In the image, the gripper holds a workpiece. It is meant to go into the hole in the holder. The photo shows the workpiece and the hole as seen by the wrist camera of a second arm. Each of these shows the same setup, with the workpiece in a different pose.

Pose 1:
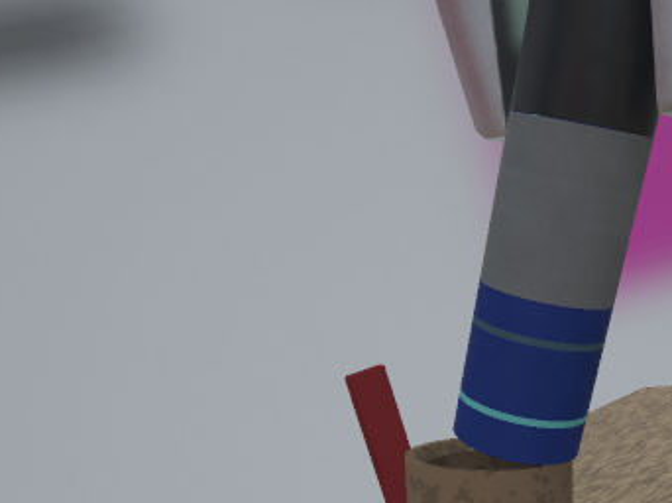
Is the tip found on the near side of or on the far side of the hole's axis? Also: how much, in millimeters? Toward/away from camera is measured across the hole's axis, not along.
3.4 mm to the near side

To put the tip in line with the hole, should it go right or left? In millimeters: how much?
4.5 mm left

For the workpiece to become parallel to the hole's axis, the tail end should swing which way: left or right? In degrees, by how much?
12° left
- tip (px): (515, 441)

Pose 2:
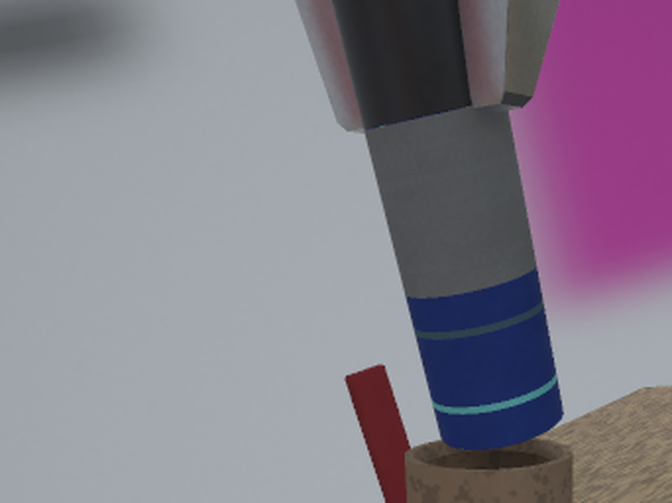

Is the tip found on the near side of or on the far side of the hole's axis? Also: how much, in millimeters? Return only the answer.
0.8 mm to the near side

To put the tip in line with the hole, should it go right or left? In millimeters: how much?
2.3 mm left

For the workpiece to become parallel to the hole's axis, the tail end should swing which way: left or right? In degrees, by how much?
11° right
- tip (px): (502, 425)

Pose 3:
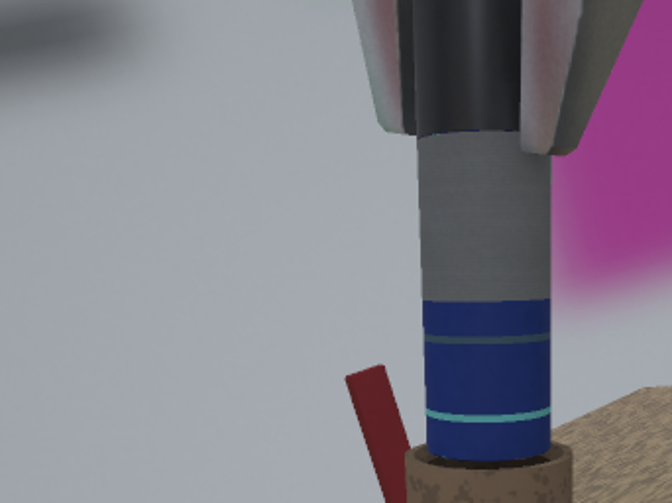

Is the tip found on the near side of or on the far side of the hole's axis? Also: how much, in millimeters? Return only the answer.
0.0 mm

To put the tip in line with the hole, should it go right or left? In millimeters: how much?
0.0 mm

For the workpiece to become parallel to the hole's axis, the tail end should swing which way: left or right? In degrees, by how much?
0°
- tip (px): (488, 449)

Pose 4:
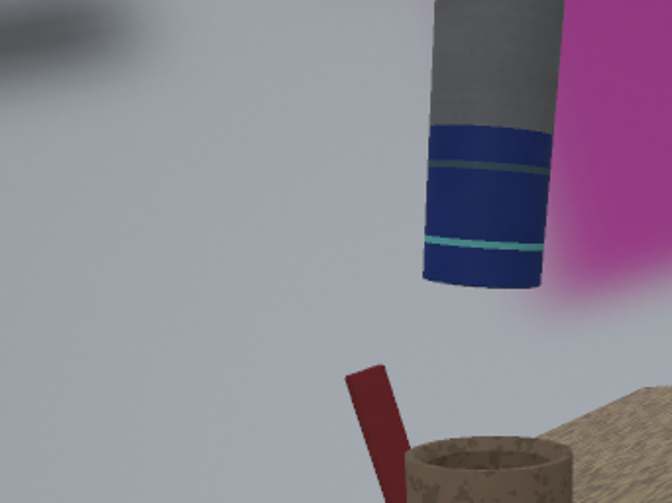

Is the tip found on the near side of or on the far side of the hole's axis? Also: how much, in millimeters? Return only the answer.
13.6 mm to the far side

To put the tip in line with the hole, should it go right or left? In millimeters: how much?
0.7 mm right

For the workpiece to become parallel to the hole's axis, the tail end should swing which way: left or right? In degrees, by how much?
5° left
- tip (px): (481, 283)

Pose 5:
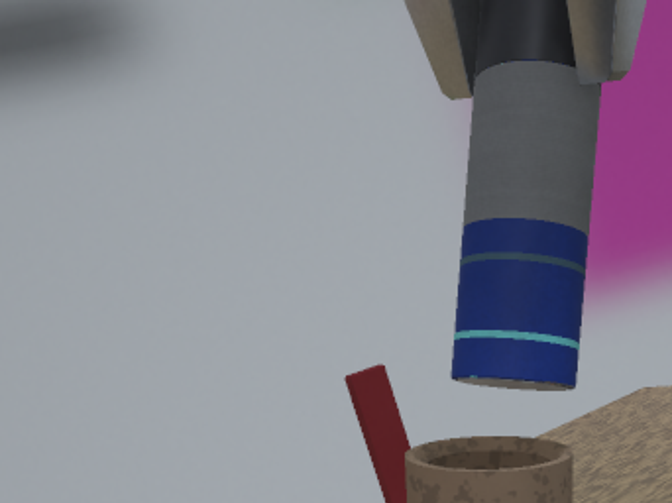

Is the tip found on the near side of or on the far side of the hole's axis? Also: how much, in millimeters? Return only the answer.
1.2 mm to the far side

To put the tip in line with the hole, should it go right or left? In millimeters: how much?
4.2 mm left

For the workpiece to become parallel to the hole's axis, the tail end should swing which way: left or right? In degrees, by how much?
6° left
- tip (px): (513, 385)

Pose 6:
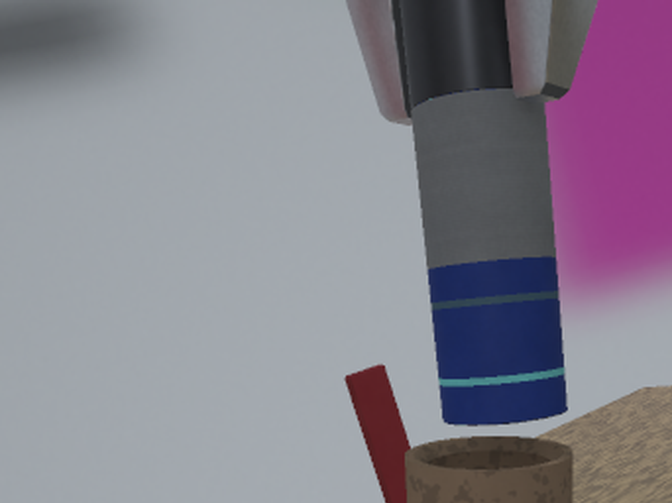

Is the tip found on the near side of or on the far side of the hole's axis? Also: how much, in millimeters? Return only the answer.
0.3 mm to the near side

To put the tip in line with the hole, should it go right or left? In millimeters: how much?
2.9 mm left

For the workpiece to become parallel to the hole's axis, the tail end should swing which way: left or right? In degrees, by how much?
4° right
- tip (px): (505, 416)

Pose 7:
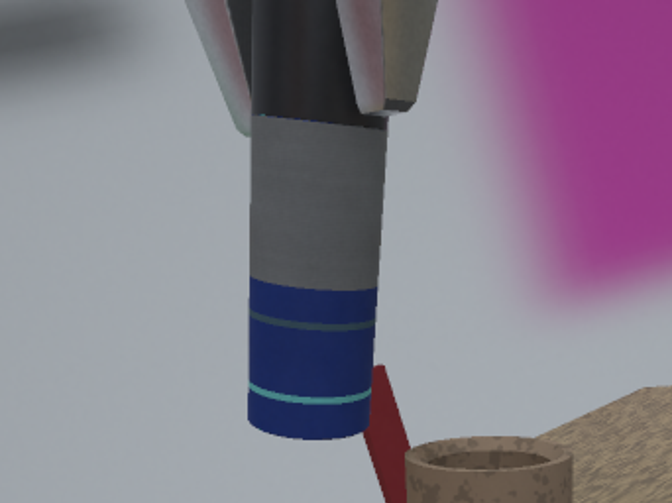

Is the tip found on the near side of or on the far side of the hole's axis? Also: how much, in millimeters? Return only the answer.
10.3 mm to the far side

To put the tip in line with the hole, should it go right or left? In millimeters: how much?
30.7 mm right

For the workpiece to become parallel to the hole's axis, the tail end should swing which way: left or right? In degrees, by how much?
7° left
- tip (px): (309, 422)

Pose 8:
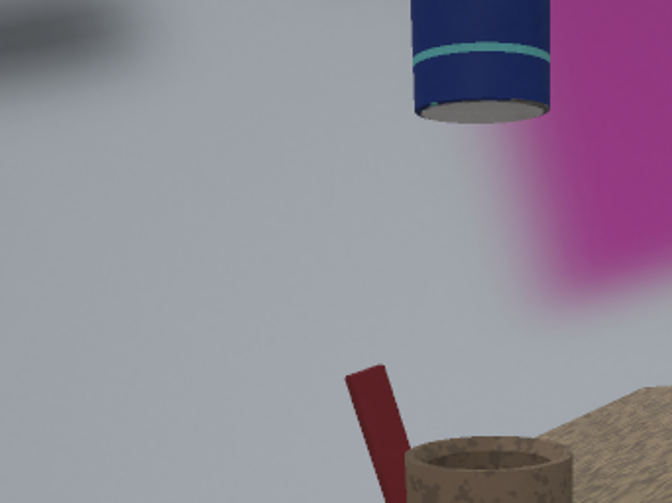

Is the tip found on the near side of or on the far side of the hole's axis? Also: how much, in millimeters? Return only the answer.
0.0 mm

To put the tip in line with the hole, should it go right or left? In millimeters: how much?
0.0 mm

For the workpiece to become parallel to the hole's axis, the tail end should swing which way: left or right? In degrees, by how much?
0°
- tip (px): (482, 113)
